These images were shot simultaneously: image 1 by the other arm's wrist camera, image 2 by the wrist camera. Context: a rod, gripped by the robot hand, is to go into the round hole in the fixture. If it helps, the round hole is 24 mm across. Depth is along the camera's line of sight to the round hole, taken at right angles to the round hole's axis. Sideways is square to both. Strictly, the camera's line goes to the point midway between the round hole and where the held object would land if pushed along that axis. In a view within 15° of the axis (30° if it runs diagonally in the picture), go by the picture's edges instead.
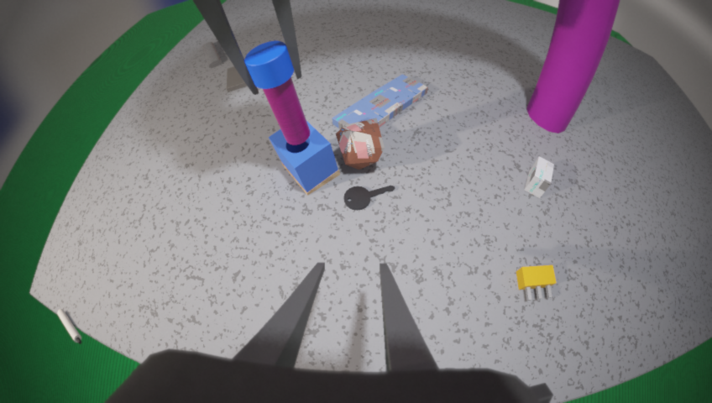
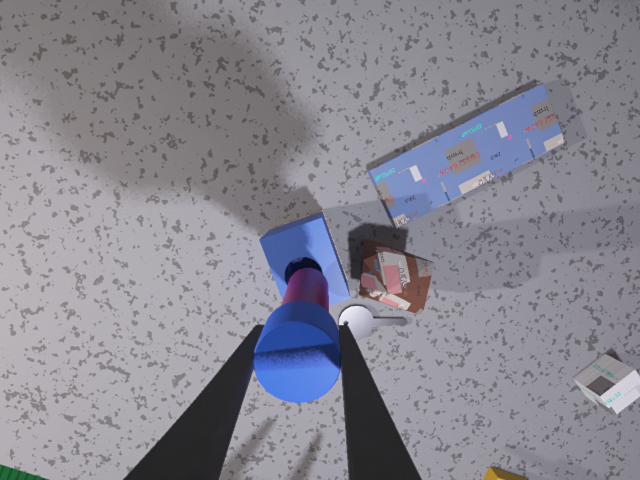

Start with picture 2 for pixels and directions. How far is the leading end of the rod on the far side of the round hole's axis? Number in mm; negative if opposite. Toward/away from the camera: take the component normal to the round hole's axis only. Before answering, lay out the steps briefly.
Picture 2: leading end at (308, 286), round hole at (303, 275)
Picture 1: leading end at (298, 136), round hole at (297, 143)
Let g be the gap along the axis, d the offset away from picture 2's camera, and s the offset to the right in picture 2
s ≈ 4.0 mm
In picture 2 it looks 5.5 mm out along the axis: 0.27 g + 0.96 d - 0.03 s = 5.5
In picture 1 it looks 5.6 mm out along the axis: 0.69 g - 0.7 d - 0.19 s = 5.6
Solving: g = 11.8 mm, d = 2.5 mm
Answer: 2.5
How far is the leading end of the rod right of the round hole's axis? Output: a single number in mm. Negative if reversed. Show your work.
Leading end at (308, 286), round hole at (303, 275)
Gap along the axis ≈ 11.9 mm
Pushed straight in, it lands at (309, 281)
Its miss has a component of 6.4 px right
Scale that way ≈ 1.62 px/mm
Offset = 6.4 / 1.62 = 4.0 mm
Answer: 4.0
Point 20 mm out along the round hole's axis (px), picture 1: (291, 129)
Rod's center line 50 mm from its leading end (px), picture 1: (281, 95)
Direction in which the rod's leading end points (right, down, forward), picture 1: [0.10, 0.47, 0.88]
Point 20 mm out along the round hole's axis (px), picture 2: (301, 285)
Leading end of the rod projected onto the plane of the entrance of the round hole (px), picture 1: (301, 144)
